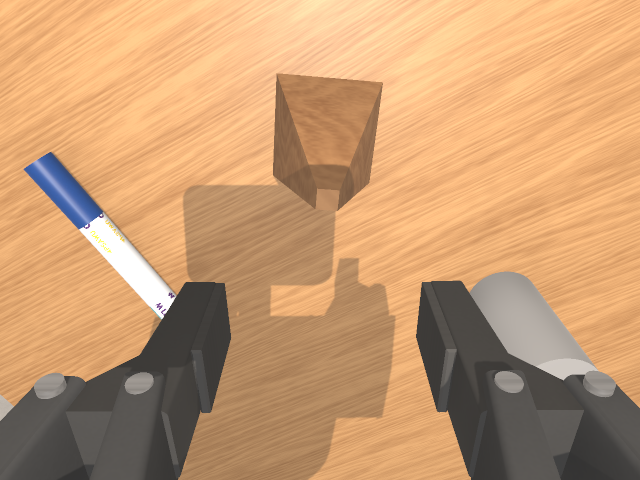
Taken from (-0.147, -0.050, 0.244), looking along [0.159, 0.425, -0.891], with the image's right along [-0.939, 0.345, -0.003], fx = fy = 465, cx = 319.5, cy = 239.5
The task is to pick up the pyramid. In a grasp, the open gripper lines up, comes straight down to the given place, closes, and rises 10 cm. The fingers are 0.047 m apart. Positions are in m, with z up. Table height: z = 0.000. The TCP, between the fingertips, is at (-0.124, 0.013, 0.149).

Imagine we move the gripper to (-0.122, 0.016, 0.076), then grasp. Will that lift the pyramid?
Yes
